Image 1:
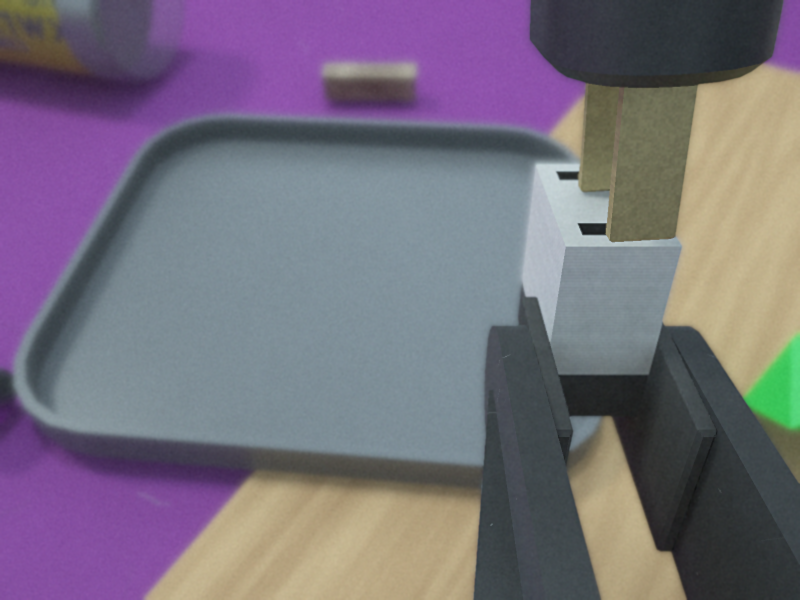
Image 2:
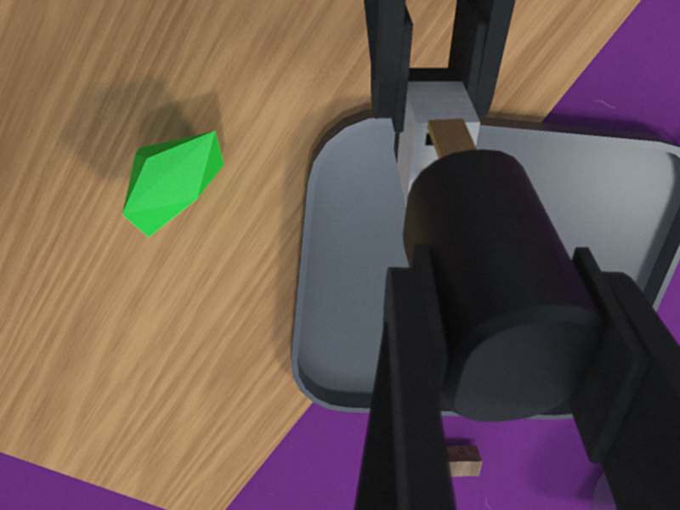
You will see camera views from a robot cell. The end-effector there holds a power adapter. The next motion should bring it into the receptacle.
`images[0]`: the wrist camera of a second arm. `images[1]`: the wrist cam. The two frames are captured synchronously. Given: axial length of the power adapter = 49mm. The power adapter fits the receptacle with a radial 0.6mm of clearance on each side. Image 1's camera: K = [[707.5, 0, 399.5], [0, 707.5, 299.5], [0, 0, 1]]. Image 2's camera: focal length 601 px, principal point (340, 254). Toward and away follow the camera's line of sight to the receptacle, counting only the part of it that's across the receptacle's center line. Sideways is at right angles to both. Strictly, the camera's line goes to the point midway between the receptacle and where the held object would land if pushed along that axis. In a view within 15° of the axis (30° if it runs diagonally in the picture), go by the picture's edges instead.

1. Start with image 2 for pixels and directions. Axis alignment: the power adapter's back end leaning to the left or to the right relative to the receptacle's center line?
Right
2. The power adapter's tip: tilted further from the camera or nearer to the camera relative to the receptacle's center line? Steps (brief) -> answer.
If it were straight, the power adapter would be seen about 33° from end-on
It's seen about 39° from end-on
Its back end leans 39 - 33 = 6° further from the camera, so its tip points nearer to the camera
Answer: Nearer
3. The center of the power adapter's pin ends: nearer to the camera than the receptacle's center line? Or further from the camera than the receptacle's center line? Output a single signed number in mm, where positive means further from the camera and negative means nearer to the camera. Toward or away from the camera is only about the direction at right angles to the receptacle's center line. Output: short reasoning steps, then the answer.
Image 2: tip at (439, 151), receptacle at (441, 168)
Image 1: tip at (622, 212), receptacle at (601, 200)
Let g be the gap along the axis, d the offset away from image 2's camera, and s the offset to the right in image 2
s ≈ 0.7 mm
In image 2 it looks -3.2 mm out along the axis: 0.57 g + 0.82 d = -3.2
In image 1 it looks -0.9 mm out along the axis: 0.9 g + 0.34 d - 0.28 s = -0.9
Solving: g = 0.9 mm, d = -4.6 mm
Answer: -4.6
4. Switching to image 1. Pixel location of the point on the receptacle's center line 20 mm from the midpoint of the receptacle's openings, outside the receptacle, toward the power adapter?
(636, 9)
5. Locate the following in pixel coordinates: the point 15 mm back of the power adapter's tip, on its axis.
(637, 65)
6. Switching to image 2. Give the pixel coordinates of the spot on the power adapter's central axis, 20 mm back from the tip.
(466, 224)
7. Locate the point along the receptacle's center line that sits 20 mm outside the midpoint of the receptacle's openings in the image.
(461, 235)
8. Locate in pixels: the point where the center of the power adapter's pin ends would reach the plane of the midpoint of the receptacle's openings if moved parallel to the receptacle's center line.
(438, 148)
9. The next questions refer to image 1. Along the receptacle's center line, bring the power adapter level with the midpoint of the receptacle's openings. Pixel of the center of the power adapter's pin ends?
(620, 219)
